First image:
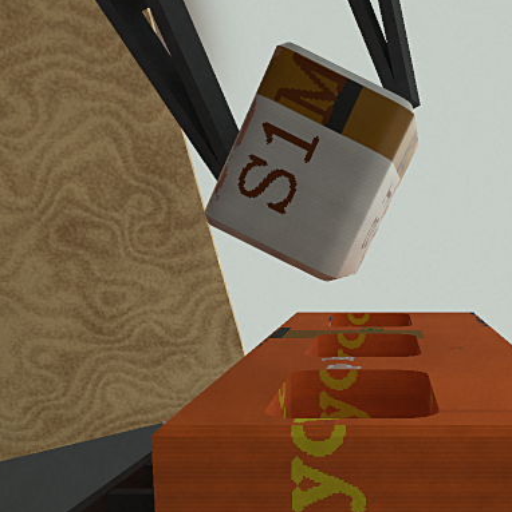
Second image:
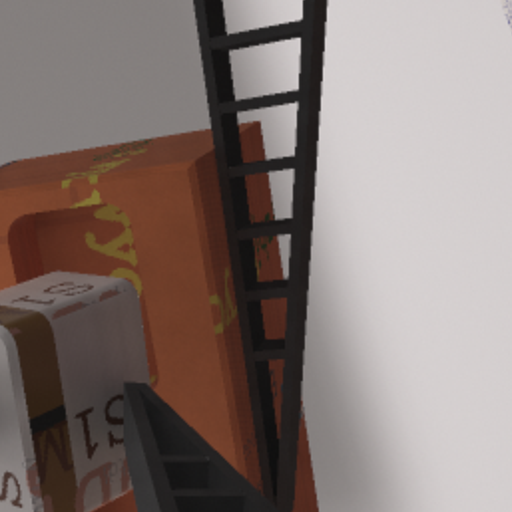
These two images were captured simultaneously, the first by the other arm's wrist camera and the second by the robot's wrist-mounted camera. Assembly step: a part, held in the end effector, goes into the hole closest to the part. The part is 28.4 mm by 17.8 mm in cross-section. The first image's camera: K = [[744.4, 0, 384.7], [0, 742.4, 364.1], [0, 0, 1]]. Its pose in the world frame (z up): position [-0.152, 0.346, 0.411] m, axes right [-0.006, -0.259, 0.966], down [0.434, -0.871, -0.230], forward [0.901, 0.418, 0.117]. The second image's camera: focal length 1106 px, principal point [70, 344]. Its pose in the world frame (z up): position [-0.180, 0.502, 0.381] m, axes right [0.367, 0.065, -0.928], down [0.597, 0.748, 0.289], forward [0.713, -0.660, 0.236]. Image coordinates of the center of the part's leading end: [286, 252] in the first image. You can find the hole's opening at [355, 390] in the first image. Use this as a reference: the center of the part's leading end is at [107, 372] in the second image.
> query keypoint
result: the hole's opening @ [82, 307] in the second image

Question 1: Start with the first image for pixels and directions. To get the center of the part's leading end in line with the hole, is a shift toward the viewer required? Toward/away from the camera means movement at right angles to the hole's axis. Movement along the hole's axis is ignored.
yes
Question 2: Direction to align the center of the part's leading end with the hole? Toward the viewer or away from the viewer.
toward
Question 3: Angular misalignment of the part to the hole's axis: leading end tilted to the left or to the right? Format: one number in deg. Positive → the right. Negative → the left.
-25.9
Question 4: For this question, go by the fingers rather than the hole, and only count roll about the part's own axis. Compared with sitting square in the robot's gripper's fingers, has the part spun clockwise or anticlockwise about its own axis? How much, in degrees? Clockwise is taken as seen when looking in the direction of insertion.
anticlockwise, 12.6°
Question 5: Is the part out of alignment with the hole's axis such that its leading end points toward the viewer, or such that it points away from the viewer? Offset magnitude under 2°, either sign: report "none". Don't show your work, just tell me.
away
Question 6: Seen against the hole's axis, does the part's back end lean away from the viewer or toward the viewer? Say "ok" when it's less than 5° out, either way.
ok
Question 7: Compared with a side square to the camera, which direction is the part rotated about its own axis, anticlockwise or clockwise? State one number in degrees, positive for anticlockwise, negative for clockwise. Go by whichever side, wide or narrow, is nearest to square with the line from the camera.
-10.0
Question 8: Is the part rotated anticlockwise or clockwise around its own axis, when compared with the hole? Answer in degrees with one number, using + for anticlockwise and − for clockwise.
-3.9
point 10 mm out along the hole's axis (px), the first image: [355, 315]
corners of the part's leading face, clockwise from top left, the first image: [203, 222], [256, 229], [350, 275], [325, 282]
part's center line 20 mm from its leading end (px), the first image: [350, 114]
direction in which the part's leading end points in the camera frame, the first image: [-0.44, 0.88, 0.16]
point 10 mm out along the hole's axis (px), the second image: [59, 326]
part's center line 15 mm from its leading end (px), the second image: [26, 408]
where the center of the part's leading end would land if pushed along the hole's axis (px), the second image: [146, 333]
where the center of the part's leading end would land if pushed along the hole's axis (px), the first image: [289, 383]
